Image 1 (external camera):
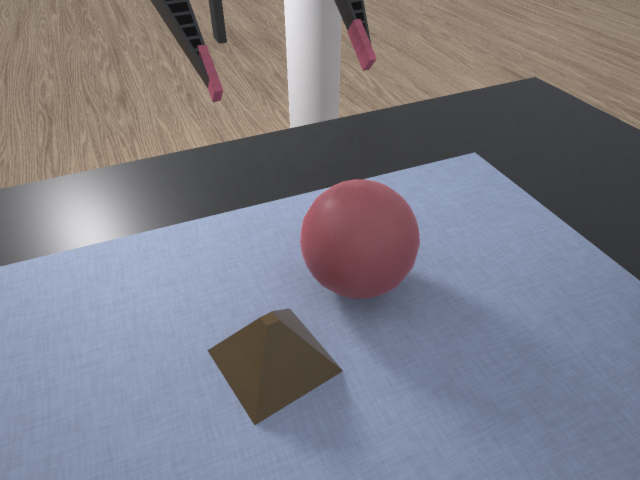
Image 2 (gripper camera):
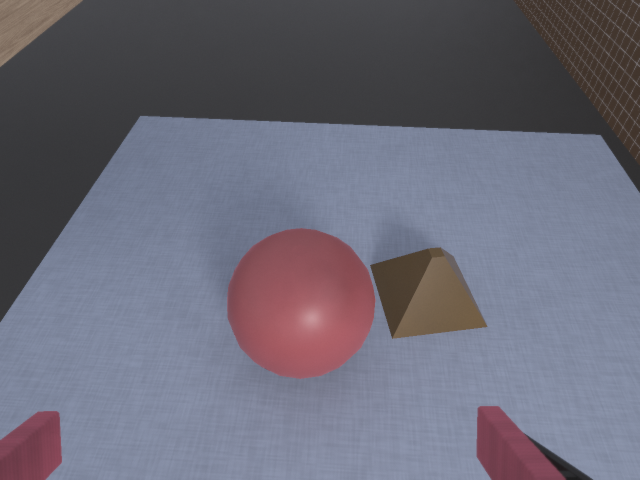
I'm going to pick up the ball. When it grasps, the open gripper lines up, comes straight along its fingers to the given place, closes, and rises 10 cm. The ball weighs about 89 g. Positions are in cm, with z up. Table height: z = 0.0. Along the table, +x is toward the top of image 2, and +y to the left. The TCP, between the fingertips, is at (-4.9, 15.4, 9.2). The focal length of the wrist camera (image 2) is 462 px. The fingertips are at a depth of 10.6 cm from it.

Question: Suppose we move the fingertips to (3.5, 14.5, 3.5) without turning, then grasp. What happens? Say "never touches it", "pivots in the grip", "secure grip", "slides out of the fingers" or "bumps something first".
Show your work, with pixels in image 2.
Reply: Open fingertips: (207, 298) and (419, 296)
Their height above the table: 3.5 cm
Way in: clear.
The fingers overlap it by 3.1 cm from their tips.
Width at the pads: 6.5 cm
Once gripped, the pads press on it about 10° from head-on.
Weight: about 89 g
Center of mass: (301, 301)
The pads can hold that.
Answer: secure grip

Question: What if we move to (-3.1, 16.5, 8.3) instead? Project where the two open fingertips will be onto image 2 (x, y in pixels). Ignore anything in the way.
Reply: (62, 381) and (410, 377)

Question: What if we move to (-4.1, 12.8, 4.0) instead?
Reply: (215, 477) and (509, 473)

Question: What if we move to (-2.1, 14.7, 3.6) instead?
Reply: (172, 421) and (437, 418)

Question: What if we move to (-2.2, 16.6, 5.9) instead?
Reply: (96, 394) and (392, 391)

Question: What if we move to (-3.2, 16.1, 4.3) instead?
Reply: (119, 446) and (406, 442)

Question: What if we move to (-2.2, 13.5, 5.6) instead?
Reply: (196, 398) and (486, 395)
